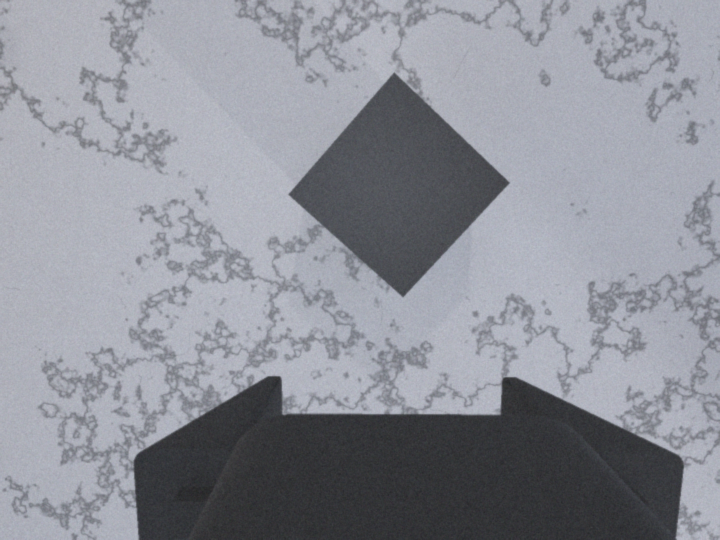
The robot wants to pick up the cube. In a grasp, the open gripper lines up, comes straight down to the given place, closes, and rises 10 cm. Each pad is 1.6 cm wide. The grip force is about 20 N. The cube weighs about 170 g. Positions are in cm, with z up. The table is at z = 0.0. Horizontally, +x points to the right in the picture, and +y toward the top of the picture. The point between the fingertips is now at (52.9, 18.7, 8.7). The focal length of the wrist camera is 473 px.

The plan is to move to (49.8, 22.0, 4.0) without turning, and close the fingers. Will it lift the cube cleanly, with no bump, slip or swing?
No
